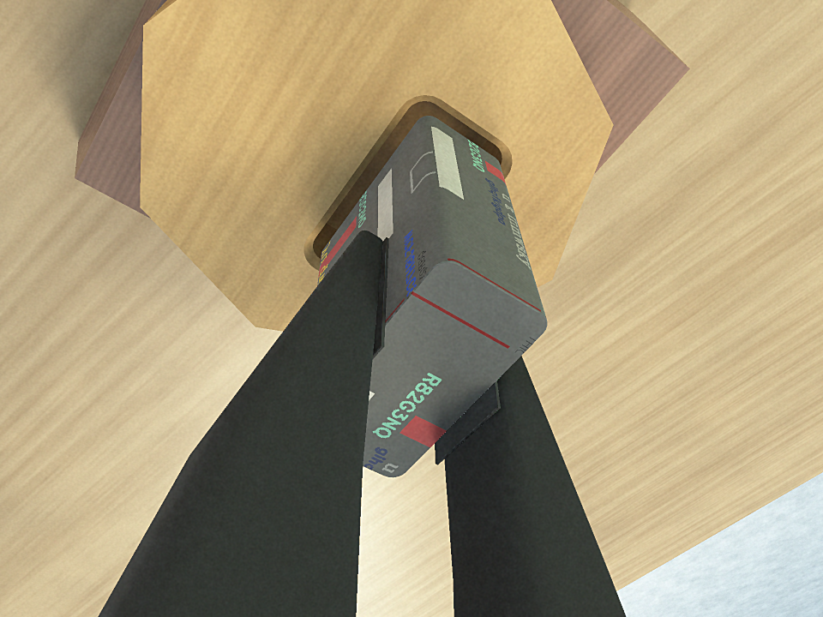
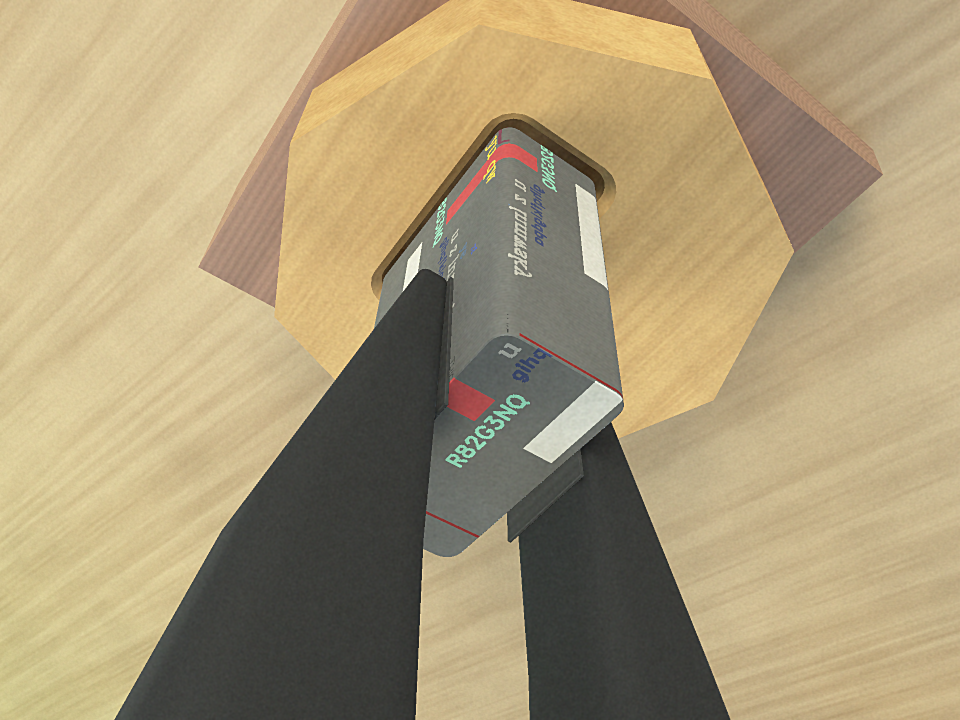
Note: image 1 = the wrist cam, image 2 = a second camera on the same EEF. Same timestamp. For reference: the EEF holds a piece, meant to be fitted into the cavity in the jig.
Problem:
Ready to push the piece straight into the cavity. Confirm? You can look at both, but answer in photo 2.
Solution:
Yes. It's lined up and straight, so push it straight in.
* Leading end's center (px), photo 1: (407, 213)
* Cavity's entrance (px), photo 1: (404, 208)
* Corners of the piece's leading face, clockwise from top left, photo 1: (424, 109), (505, 164), (393, 300), (316, 258)
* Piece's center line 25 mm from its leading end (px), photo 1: (411, 270)
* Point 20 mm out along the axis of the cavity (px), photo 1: (406, 254)
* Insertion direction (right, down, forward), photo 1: [-0.03, -0.58, 0.81]
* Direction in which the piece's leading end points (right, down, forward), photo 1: [-0.03, -0.58, 0.82]
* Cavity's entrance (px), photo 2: (488, 241)
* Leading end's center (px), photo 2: (484, 237)
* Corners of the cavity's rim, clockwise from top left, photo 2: (508, 114), (615, 187), (471, 344), (372, 289)
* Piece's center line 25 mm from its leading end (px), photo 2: (480, 314)
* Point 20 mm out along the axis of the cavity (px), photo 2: (485, 300)
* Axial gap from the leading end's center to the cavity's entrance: 0.3 mm
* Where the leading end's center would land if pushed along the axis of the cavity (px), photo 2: (484, 236)
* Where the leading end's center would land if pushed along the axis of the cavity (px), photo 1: (407, 212)
